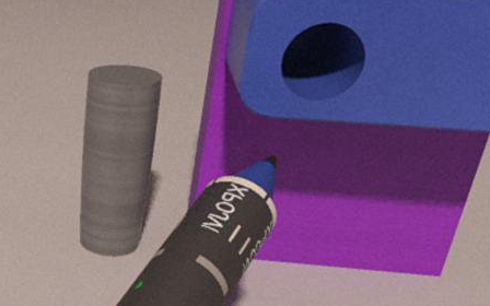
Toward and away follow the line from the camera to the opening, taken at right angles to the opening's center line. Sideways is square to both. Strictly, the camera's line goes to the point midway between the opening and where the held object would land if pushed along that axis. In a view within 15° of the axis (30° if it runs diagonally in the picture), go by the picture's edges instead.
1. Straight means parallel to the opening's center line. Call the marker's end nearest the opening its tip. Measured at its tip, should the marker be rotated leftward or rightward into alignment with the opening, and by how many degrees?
Leftward, 31°
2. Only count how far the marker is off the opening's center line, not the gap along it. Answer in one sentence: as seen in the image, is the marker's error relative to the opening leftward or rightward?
Its error is leftward.
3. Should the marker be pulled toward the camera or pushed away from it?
pulled
